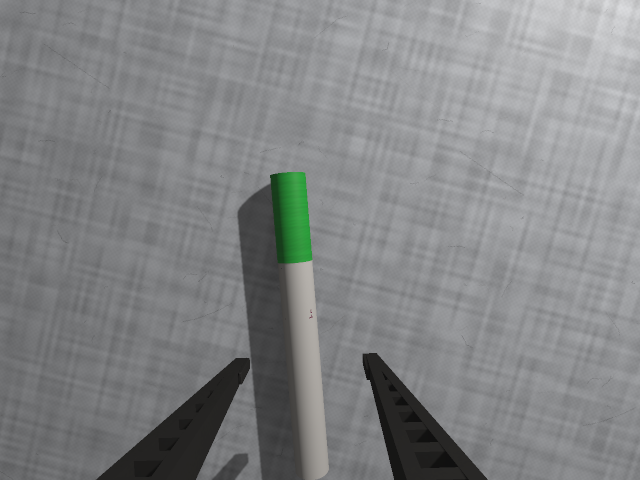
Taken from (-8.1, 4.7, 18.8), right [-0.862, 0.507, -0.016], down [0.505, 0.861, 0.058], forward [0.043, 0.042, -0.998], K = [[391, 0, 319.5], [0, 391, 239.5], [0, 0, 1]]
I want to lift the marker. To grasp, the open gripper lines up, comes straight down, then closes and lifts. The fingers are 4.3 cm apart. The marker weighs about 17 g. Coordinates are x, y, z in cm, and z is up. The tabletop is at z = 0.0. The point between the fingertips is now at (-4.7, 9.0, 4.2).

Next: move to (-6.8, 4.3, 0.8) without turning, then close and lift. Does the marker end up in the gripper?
Yes
